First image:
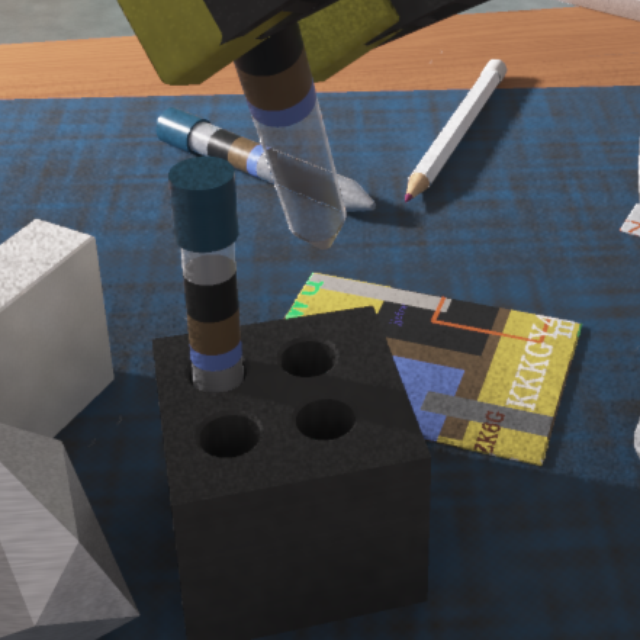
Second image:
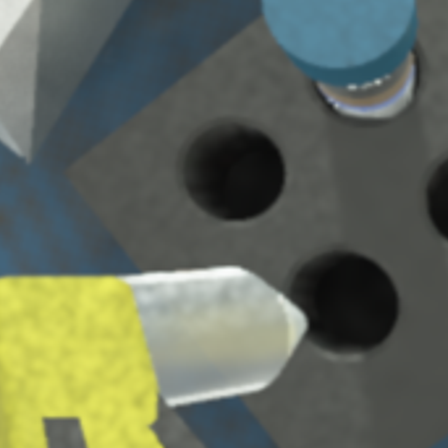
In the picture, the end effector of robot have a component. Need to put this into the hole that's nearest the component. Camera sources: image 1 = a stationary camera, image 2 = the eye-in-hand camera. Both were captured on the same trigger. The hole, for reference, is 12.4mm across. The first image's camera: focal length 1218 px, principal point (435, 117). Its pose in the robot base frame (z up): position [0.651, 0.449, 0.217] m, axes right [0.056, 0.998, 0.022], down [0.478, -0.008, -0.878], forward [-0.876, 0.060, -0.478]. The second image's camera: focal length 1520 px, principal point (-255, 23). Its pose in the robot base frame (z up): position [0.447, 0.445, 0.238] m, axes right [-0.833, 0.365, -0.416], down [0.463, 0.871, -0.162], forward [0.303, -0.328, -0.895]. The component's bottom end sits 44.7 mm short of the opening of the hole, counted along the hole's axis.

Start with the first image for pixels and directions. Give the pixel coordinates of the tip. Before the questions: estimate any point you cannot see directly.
(324, 243)
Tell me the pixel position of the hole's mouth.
(325, 416)
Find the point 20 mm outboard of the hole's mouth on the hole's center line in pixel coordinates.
(323, 339)
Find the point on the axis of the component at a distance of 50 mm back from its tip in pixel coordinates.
(276, 78)
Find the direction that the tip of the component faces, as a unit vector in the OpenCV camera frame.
[0.08, 0.59, 0.80]
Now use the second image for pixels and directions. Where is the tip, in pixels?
(292, 322)
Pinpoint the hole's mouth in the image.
(342, 302)
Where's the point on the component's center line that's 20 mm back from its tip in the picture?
(165, 338)
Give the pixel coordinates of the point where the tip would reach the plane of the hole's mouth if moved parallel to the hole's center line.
(327, 316)
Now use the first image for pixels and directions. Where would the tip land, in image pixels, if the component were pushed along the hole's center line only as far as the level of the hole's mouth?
(329, 424)
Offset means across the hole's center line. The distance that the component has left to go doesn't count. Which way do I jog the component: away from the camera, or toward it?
away
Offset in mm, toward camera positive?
2.3 mm
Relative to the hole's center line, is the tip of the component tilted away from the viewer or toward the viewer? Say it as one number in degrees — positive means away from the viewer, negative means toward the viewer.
+24
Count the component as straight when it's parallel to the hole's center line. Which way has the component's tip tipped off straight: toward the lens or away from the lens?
Away from the lens, by 24°.
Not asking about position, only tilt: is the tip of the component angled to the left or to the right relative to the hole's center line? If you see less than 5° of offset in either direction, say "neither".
right
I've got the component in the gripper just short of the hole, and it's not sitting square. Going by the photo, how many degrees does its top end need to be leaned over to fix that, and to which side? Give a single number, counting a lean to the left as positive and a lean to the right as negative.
-8°
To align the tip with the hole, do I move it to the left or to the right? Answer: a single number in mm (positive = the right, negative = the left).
-0.8
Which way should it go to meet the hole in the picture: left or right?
Left
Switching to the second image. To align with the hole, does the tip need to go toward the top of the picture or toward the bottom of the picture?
up
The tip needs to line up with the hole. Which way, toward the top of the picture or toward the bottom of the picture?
up
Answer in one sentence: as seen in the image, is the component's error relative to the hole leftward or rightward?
Its error is leftward.
